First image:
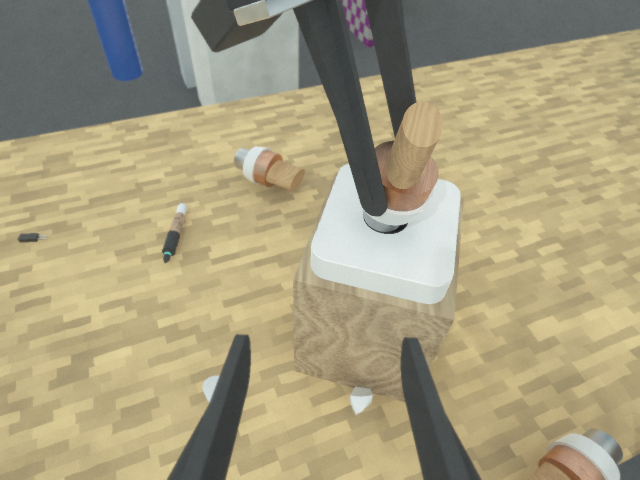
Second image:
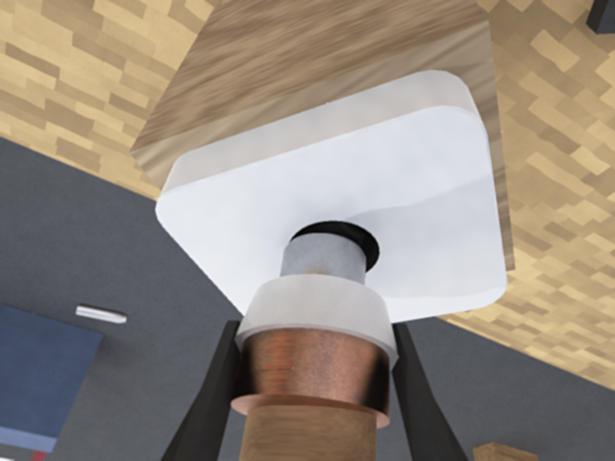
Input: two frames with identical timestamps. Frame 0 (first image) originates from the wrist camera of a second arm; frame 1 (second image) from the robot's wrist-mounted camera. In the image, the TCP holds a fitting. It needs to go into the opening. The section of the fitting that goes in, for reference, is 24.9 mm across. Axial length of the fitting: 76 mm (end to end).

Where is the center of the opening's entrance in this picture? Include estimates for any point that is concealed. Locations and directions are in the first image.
[385, 217]
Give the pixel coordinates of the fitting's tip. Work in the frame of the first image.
[381, 216]
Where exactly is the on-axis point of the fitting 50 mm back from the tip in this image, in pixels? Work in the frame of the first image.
[406, 160]
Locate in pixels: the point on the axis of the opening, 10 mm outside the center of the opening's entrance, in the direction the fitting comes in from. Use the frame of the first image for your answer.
[388, 205]
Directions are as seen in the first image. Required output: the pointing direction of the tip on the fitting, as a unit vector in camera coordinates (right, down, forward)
[-0.14, 0.54, 0.83]
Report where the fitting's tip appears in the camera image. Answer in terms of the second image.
[324, 255]
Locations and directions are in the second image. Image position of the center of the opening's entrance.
[333, 253]
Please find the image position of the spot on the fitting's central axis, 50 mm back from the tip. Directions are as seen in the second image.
[307, 435]
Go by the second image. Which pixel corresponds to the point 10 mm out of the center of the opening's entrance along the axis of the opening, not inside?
[332, 279]
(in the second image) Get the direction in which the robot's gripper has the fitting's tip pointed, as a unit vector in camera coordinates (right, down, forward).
[0.10, -0.82, 0.56]
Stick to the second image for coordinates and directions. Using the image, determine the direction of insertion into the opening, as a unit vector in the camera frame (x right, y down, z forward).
[0.05, -0.72, 0.70]
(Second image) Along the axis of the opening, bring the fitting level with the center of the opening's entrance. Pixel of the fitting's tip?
[324, 249]
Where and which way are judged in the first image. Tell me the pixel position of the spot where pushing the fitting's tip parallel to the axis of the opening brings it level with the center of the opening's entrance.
[381, 218]
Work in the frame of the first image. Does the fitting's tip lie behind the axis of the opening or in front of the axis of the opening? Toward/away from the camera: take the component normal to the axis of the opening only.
in front
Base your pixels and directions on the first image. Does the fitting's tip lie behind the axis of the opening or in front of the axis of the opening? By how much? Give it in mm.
in front, 2 mm
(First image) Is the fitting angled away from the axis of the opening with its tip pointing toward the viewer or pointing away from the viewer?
away
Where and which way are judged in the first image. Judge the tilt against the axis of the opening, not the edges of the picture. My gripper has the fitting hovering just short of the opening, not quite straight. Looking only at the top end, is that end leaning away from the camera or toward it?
Toward the camera.
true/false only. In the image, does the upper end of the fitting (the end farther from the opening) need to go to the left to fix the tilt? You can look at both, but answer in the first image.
true
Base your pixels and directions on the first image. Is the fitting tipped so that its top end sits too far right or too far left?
right
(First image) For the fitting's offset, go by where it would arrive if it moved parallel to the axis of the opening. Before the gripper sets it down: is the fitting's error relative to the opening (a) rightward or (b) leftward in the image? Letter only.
b
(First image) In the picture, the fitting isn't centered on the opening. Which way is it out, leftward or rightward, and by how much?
Leftward, 2 mm
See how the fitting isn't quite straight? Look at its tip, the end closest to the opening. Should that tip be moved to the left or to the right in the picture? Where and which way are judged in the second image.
Left
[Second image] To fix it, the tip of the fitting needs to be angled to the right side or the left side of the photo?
It needs to be angled to the left side.
